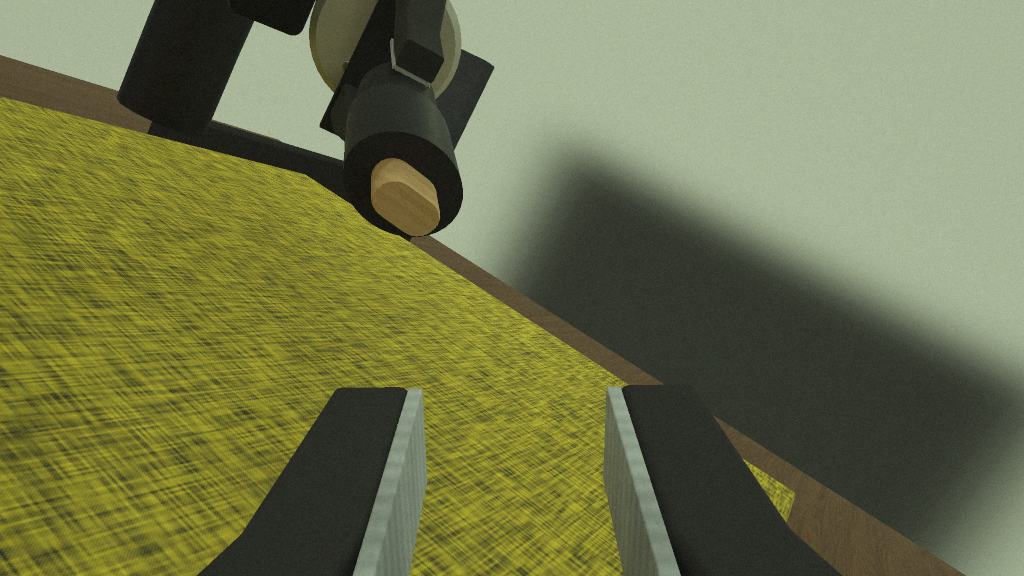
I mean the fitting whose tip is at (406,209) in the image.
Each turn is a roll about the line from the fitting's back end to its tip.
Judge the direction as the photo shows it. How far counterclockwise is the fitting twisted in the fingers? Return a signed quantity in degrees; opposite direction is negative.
-13
